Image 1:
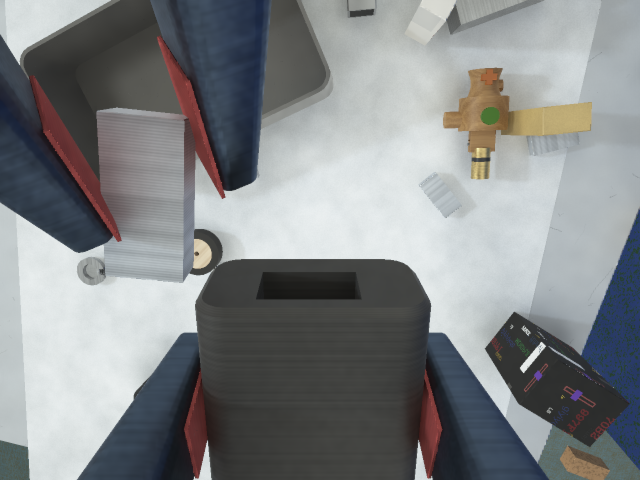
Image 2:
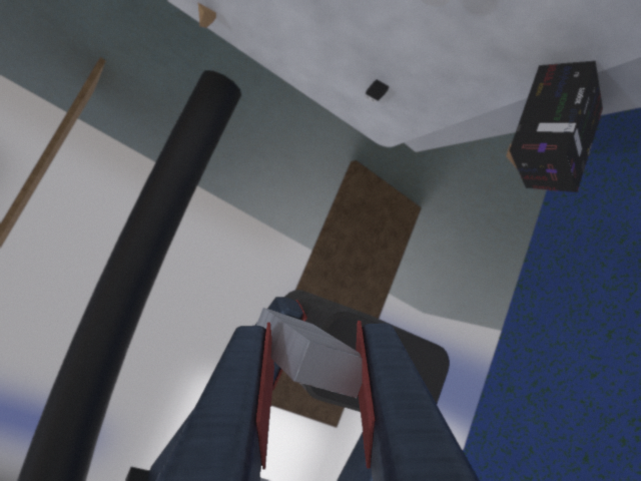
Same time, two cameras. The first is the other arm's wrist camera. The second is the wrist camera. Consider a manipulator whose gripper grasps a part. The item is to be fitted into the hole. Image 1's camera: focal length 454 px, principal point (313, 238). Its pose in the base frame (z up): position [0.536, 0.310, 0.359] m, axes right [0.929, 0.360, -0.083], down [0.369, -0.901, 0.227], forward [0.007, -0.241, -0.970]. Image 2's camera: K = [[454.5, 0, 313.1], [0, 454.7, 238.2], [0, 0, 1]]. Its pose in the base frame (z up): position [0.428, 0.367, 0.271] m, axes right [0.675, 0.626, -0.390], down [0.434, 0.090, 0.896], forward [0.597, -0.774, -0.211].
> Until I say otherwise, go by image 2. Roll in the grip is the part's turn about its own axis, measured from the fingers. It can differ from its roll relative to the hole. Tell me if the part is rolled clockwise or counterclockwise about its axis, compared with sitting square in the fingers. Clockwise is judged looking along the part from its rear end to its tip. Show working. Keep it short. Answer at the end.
Across its tip, its midline runs from (276, 345) to (288, 315)
Square in the fingers, that would run from (282, 345) to (282, 315)
So it's rolled about 24° clockwise
=> clockwise
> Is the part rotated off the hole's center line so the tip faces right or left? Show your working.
Tip at (282, 330)
30 mm back along its center line: (329, 366)
If it were straight, that would be at (316, 361)
The difference has a component of 12.5 px right
At about 4.49 px/mm, that's 12.5 / 4.49 = 2.8 mm
Its rear end leans asin(2.8 / 30) = 5° that way, so its tip points left
=> left
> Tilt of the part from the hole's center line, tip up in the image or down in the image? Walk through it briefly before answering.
Tip at (282, 330)
30 mm back along its center line: (329, 366)
If it were straight, that would be at (316, 361)
The difference has a component of 6.4 px down in the image
At about 4.69 px/mm, that's 6.4 / 4.69 = 1.4 mm
Its rear end leans asin(1.4 / 30) = 3° that way, so its tip points up in the image
=> up
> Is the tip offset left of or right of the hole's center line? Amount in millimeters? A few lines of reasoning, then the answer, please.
Tip at (282, 330), hole at (378, 378)
Gap along the axis ≈ 1.0 mm
Pushed straight in, it lands at (281, 329)
Its miss has a component of 96.8 px left
Scale that way ≈ 3.3 px/mm
Offset = 96.8 / 3.3 = 29.3 mm
=> left, 29.3 mm
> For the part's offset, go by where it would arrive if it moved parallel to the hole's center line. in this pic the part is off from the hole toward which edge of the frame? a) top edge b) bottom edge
a
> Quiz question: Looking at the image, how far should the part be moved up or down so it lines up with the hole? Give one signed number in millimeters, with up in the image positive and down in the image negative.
-16.6 mm
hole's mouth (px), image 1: (309, 284)
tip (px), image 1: (151, 271)
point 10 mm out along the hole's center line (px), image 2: (394, 390)
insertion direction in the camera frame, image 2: [-0.31, -0.03, 0.95]
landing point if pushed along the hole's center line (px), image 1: (152, 275)
